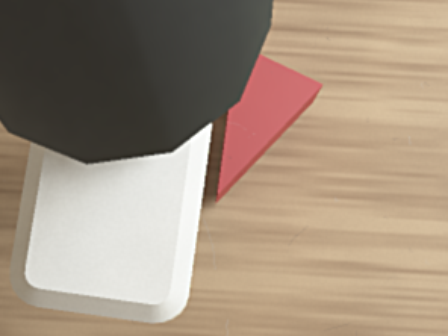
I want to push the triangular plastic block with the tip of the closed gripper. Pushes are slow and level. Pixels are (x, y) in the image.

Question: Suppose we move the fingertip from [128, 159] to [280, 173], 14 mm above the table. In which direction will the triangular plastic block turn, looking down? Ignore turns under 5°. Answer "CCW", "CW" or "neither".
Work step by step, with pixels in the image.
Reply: In the image, it goes mostly right.
The center of mass is at [256, 115].
The push's line passes below the center of mass.
Pushing right, below the center of mass, turns it counterclockwise.
Answer: CCW
